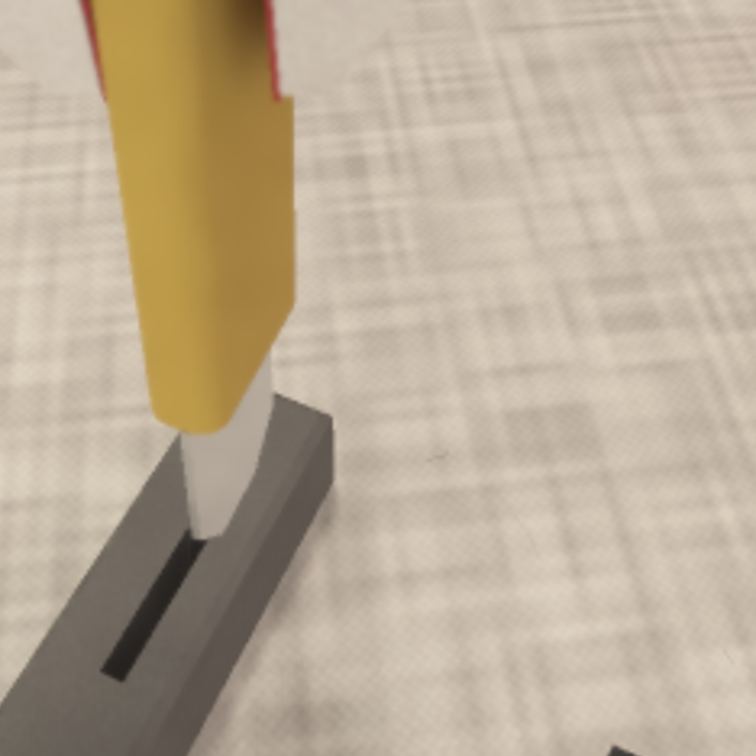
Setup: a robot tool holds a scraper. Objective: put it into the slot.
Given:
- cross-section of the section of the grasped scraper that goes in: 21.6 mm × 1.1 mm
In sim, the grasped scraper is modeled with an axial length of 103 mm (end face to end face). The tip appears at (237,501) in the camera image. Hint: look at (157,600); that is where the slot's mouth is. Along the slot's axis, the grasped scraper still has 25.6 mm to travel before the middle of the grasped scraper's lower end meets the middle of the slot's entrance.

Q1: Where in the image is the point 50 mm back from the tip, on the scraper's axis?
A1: (218,240)
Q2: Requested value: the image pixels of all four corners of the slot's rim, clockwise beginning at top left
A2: (189,525), (210,535), (122,683), (99,671)
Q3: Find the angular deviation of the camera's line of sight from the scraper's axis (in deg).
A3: 32 deg
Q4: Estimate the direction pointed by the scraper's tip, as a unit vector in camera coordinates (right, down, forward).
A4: [-0.03, 0.74, 0.67]
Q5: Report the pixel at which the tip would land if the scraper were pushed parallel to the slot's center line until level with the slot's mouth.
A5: (248,586)
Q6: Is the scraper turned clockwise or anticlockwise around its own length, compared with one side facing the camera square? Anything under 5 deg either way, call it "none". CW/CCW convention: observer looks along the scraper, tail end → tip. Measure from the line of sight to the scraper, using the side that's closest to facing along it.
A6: Clockwise
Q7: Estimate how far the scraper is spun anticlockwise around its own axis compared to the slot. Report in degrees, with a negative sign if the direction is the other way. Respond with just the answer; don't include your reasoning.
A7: 4
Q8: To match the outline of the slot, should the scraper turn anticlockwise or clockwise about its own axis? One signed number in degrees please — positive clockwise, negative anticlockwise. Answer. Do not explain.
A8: 4
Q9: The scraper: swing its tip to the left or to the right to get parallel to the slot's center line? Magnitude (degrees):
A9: Right, 2 deg
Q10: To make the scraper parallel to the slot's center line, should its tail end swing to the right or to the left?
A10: Left
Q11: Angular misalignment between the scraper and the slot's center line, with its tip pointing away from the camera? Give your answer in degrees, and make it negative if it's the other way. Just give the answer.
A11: -3
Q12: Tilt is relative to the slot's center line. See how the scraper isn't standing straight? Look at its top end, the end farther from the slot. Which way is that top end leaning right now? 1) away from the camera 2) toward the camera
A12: 1
